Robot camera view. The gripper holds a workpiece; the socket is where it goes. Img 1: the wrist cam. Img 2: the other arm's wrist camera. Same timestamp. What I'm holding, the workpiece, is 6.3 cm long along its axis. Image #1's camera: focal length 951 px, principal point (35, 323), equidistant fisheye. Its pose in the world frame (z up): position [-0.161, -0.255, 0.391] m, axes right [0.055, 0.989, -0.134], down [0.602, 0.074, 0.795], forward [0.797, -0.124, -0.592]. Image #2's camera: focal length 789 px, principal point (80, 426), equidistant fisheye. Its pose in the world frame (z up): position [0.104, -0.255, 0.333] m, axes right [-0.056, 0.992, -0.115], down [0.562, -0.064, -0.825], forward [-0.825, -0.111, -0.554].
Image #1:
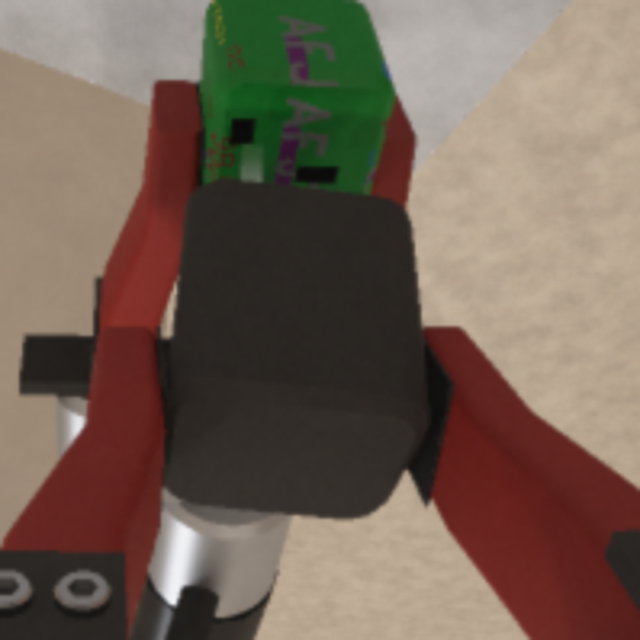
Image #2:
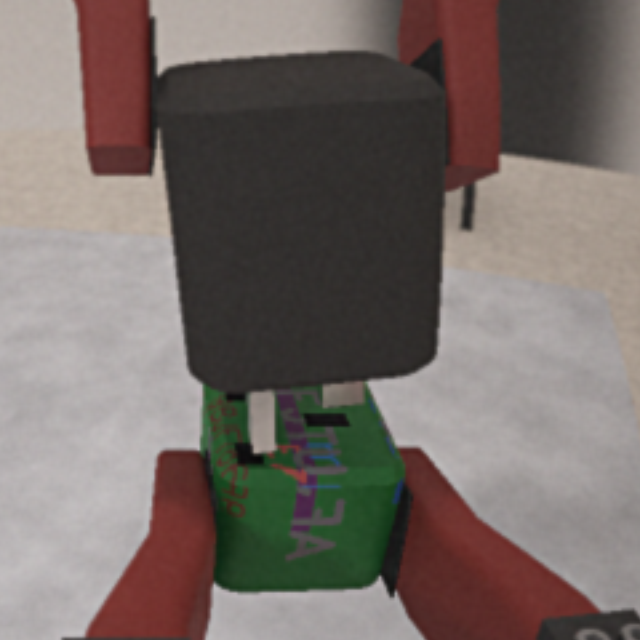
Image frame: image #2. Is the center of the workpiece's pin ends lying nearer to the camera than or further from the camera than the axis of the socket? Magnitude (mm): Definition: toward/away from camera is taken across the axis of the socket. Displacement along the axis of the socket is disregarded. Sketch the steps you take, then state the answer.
Image #2: tip at (303, 406), socket at (289, 420)
Image #1: tip at (290, 199), socket at (281, 173)
Let g be the gap along the axis, d the offset away from image #2's camera, and s the offset to the right in image #2
s ≈ 2.2 mm
In image #2 it looks 3.0 mm out along the axis: 0.84 g + 0.54 d = 3.0
In image #1 it looks 5.5 mm out along the axis: 0.69 g - 0.64 d + 0.34 s = 5.5
Solving: g = 4.9 mm, d = -2.1 mm
Final answer: Nearer, 2.1 mm
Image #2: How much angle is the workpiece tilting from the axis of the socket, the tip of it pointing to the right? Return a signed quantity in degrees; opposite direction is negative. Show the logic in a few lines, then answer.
Tip at (303, 406)
50 mm back along its center line: (293, 147)
If it were straight, that would be at (326, 146)
The difference has a component of 33.7 px to the left
At about 6.09 px/mm, that's 33.7 / 6.09 = 5.5 mm
Its back end leans asin(5.5 / 50) = 6° that way, so its tip points to the right
Final answer: +6
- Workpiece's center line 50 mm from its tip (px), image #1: (287, 399)
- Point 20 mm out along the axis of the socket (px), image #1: (292, 244)
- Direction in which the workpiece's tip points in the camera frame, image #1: [0.18, -0.78, 0.60]
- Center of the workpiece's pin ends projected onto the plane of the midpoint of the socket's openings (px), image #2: (300, 427)
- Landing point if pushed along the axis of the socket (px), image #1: (288, 182)
